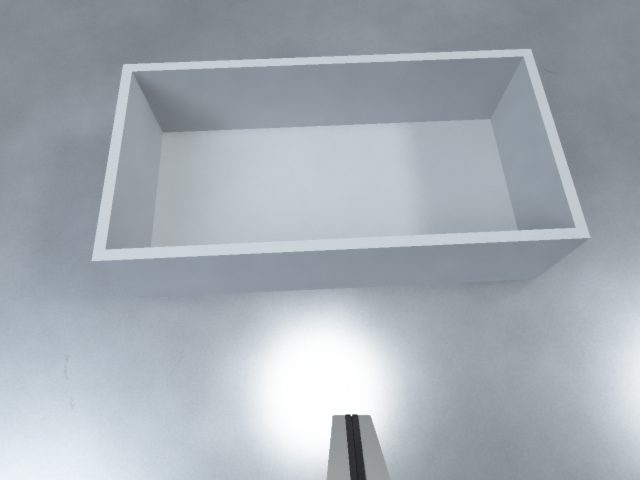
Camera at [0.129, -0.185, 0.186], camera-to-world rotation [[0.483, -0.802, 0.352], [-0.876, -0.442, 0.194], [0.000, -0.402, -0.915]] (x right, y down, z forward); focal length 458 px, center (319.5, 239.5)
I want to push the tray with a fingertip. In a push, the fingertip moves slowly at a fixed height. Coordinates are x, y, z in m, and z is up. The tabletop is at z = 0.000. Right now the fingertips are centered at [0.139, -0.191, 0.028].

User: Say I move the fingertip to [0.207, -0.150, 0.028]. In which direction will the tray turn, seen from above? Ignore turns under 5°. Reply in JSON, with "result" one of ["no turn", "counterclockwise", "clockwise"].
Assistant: {"result": "no turn"}

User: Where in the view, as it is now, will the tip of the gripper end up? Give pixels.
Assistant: [338, 200]

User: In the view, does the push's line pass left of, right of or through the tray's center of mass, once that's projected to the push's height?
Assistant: Through it

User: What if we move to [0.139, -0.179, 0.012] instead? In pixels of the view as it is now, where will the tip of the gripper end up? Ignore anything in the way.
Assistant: [317, 404]

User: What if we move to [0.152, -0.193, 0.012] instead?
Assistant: [370, 392]

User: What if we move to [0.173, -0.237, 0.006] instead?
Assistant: [499, 400]

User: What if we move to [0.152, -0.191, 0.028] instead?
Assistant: [369, 382]

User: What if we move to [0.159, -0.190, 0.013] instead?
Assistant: [371, 369]
